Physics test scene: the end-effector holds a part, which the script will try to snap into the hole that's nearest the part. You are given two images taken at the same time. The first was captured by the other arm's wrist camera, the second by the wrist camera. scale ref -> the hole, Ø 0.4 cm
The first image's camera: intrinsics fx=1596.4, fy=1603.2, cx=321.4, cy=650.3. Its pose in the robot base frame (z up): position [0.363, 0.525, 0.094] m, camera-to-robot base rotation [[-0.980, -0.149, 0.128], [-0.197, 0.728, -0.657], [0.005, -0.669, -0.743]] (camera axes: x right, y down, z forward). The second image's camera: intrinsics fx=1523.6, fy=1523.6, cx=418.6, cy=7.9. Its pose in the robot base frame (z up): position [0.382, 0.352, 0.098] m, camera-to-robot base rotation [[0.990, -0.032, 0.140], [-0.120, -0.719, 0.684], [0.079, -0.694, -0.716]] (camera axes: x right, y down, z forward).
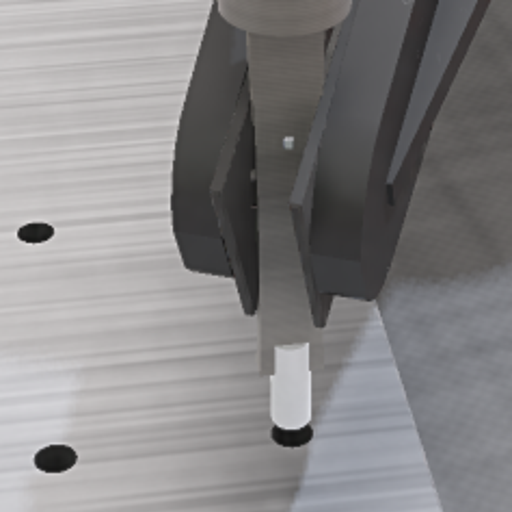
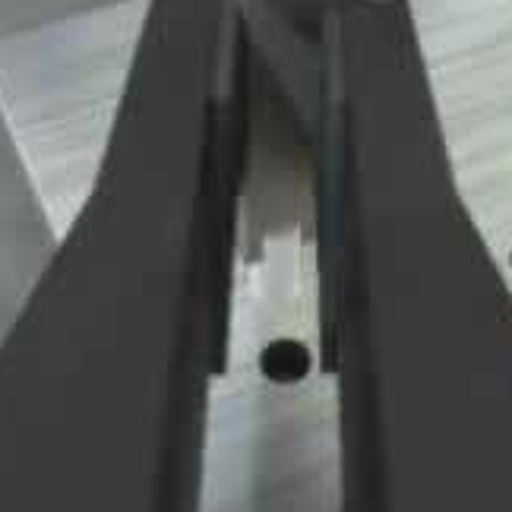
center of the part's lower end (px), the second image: (274, 288)
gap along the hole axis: 4.8 mm

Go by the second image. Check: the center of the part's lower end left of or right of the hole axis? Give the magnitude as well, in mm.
left, 0.9 mm

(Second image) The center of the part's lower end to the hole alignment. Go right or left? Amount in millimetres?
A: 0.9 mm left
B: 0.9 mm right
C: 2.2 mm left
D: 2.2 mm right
B
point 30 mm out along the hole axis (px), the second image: (293, 103)
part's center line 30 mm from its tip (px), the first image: (286, 109)
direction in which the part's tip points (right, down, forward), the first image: [0.00, 0.67, 0.74]
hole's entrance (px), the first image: (292, 433)
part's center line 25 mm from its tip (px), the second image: (280, 65)
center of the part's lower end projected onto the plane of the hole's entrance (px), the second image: (274, 323)
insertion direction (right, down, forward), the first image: [0.00, 0.67, 0.74]
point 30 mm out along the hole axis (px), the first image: (288, 142)
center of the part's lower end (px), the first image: (291, 417)

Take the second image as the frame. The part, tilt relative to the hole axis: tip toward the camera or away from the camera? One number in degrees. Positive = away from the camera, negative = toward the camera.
0.0
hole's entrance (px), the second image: (285, 360)
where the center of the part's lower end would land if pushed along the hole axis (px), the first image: (291, 457)

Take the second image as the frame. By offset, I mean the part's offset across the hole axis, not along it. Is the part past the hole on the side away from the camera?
Yes

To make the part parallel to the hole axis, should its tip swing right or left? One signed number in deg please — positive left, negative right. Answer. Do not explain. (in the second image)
-0.2
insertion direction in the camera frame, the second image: [-0.08, 0.69, 0.72]
